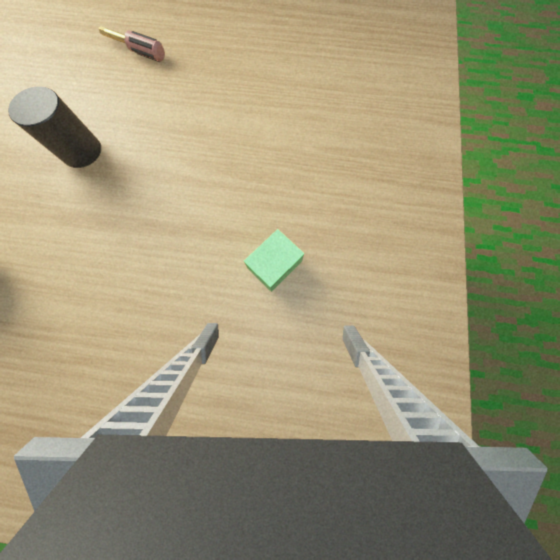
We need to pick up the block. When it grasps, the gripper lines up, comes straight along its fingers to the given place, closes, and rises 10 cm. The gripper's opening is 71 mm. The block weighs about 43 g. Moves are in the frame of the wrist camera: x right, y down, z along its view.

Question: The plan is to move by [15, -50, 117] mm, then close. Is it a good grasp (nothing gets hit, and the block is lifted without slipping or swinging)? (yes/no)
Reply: no

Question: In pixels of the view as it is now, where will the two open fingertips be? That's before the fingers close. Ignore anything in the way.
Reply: [260, 260] and [327, 261]
